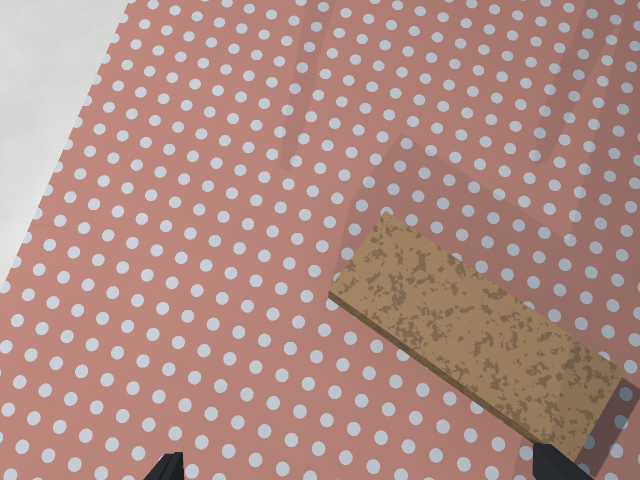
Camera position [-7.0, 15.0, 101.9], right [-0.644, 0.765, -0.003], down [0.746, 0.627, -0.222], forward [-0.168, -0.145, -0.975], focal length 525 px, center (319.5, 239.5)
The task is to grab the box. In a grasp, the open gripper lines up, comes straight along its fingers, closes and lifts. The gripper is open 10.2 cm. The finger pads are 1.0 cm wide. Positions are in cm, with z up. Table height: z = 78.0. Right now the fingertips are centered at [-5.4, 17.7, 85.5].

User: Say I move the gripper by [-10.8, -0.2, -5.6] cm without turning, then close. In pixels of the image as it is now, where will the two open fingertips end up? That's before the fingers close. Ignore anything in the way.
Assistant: [384, 232] and [620, 227]

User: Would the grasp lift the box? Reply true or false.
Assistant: false

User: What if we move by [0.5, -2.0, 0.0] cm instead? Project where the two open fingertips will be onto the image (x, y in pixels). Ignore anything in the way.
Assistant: [123, 433] and [466, 425]

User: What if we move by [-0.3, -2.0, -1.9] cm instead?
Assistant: [160, 407] and [464, 399]

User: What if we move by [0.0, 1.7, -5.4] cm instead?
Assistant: [251, 469] and [514, 463]

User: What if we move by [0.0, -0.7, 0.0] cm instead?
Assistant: [167, 451] and [513, 442]

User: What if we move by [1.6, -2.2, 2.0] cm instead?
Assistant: [60, 475] and [457, 465]

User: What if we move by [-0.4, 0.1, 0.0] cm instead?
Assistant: [196, 459] and [543, 451]

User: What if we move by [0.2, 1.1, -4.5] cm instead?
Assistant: [233, 467] and [506, 461]
